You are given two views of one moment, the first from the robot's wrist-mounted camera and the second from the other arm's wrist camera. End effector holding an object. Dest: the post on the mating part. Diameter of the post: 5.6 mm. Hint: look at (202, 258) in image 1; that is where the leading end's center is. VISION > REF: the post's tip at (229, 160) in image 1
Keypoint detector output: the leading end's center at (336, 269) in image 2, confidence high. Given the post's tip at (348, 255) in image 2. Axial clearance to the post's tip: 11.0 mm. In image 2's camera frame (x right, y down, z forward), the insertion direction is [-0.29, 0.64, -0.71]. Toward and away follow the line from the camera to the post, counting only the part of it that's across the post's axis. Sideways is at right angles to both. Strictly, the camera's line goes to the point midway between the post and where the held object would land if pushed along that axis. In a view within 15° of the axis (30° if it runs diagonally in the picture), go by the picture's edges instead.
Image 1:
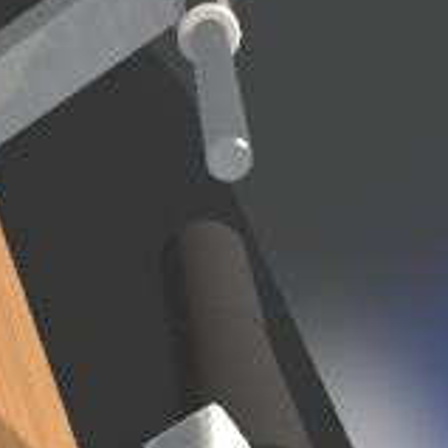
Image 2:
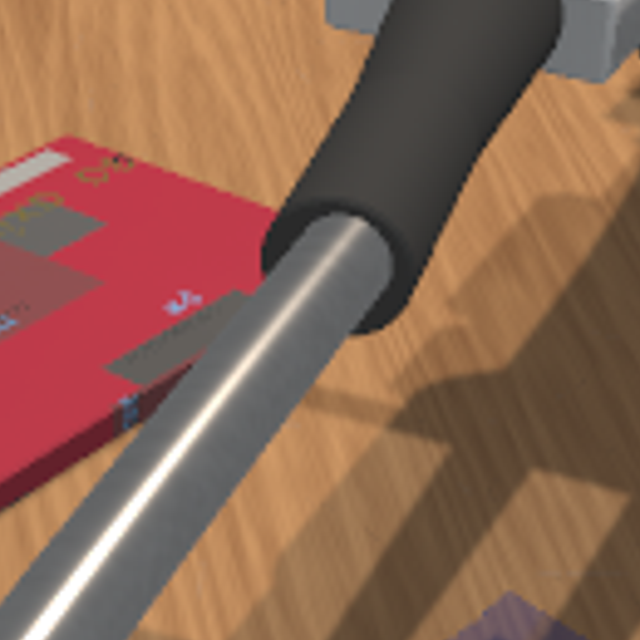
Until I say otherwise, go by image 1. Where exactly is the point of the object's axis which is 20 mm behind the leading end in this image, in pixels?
(221, 348)

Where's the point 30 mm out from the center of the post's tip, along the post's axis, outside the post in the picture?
(245, 258)

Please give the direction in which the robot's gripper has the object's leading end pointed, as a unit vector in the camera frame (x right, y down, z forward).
[-0.09, -0.59, 0.80]

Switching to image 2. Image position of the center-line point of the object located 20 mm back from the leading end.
(406, 141)

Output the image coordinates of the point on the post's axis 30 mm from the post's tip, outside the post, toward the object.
(501, 66)

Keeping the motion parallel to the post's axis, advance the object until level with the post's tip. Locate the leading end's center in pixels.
(272, 350)

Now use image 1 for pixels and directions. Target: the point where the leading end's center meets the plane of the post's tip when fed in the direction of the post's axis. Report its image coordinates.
(198, 223)

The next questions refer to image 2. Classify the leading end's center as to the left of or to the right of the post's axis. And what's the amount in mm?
0 mm

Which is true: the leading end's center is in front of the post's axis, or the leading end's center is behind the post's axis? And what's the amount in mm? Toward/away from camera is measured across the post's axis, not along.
9 mm behind

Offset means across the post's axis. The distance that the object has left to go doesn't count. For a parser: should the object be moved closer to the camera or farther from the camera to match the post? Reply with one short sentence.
It should be moved closer to the camera.

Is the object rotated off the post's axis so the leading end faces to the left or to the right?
Right

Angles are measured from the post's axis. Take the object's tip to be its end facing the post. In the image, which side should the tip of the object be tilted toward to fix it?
Left

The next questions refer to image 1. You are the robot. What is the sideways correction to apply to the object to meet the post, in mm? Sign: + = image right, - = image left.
+5 mm
